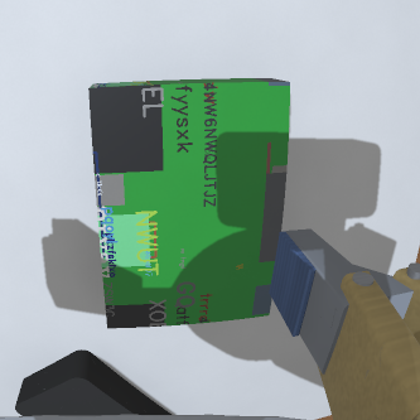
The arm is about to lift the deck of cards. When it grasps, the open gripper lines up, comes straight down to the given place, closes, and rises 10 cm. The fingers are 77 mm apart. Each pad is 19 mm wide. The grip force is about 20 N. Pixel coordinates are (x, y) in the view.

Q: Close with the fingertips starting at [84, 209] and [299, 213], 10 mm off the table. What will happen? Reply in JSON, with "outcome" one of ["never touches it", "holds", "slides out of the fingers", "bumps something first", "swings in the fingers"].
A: {"outcome": "holds"}
